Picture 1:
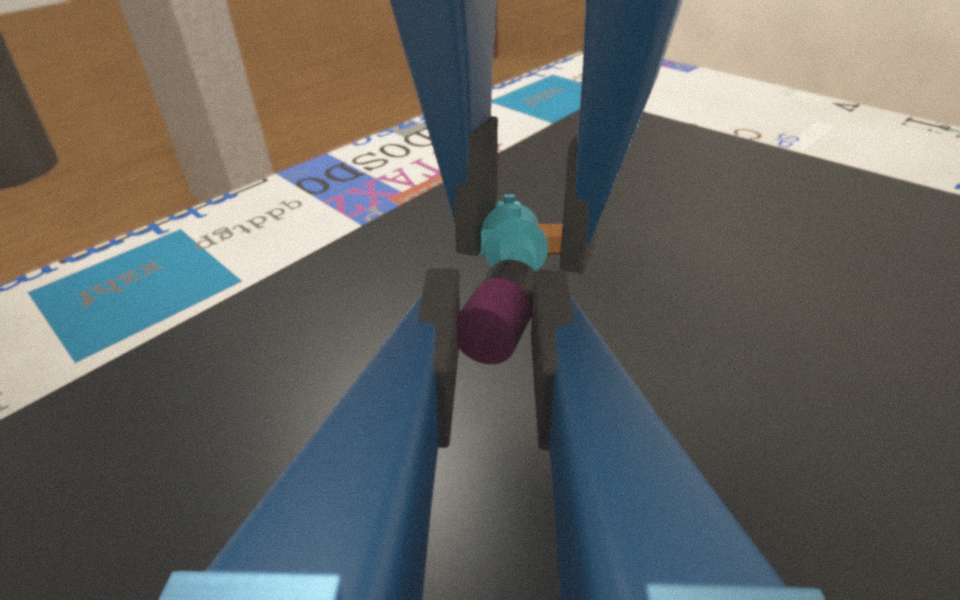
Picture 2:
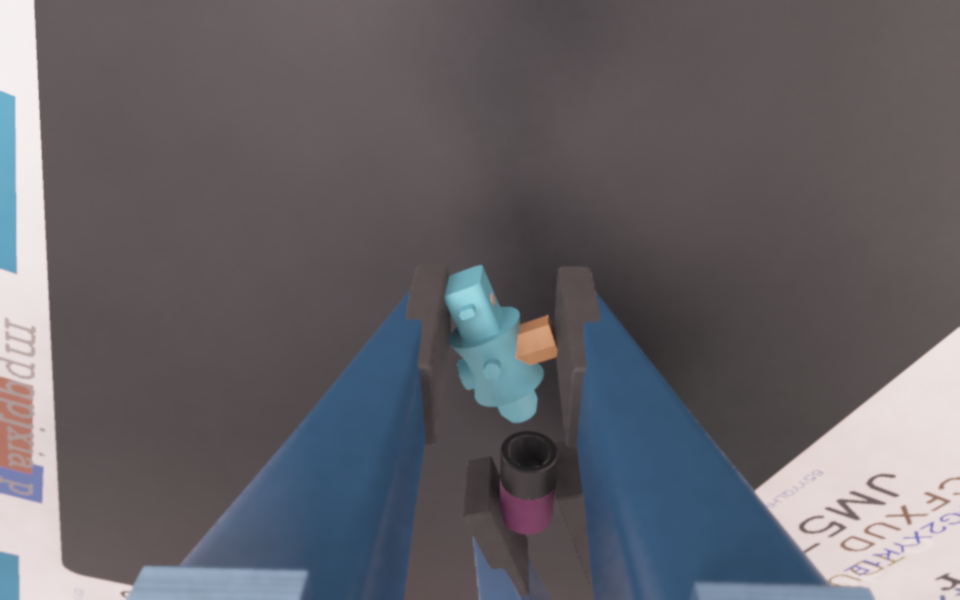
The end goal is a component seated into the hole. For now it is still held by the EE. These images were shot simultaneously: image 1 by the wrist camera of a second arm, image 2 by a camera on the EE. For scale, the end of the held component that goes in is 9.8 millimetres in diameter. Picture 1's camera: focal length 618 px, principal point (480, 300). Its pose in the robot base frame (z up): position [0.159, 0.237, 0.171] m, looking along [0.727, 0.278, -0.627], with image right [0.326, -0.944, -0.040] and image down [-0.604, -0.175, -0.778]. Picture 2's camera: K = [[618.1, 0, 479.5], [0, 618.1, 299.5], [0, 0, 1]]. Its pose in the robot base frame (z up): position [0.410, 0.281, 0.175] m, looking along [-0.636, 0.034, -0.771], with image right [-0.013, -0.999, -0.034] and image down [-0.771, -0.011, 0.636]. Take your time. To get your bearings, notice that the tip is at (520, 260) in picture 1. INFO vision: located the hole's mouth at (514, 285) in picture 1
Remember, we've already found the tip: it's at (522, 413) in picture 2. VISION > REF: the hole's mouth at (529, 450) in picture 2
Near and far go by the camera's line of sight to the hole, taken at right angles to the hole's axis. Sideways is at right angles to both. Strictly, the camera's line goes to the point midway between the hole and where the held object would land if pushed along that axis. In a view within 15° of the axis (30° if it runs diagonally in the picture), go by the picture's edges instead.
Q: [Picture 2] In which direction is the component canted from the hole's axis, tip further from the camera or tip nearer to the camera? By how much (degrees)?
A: Nearer, 7°

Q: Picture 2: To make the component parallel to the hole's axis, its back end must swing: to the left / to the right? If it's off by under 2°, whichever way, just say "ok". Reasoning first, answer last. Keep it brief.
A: Tip at (522, 413)
30 mm back along its center line: (476, 310)
If it were straight, that would be at (526, 312)
The difference has a component of 50.7 px to the left
At about 4.41 px/mm, that's 50.7 / 4.41 = 11.5 mm
Its back end leans asin(11.5 / 30) = 23° that way, so its tip points to the right
=> Right

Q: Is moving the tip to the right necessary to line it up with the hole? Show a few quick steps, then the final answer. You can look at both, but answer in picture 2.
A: Tip at (522, 413), hole at (529, 450)
Gap along the axis ≈ 12.9 mm
Pushed straight in, it lands at (520, 450)
Its miss has a component of 8.3 px to the left
Scale that way ≈ 3.87 px/mm
Offset = 8.3 / 3.87 = 2.1 mm
=> Yes
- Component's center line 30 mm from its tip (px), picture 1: (509, 227)
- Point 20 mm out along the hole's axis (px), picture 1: (534, 250)
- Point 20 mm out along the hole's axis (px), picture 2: (532, 391)
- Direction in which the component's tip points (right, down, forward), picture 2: [0.38, 0.85, 0.36]
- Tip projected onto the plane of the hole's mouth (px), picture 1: (506, 283)
